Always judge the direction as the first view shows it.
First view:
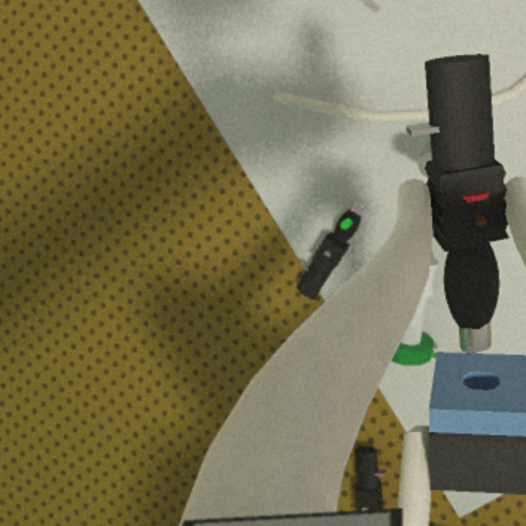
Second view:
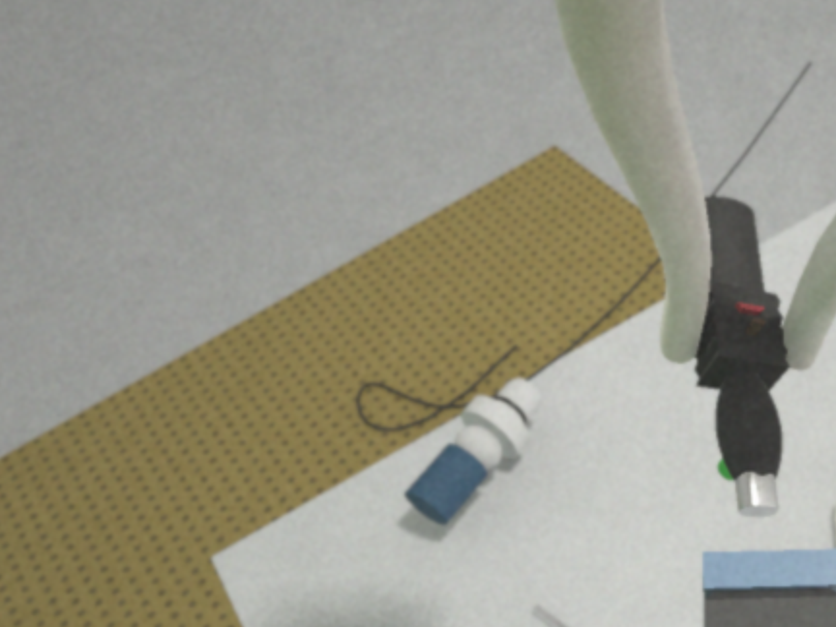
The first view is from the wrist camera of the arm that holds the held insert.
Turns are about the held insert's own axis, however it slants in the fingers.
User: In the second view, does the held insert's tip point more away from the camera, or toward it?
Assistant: Toward
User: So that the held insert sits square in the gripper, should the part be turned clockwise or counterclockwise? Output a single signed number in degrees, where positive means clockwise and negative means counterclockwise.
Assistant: 14.8
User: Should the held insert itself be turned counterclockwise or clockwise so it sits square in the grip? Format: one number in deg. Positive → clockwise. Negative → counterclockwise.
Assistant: 14.8
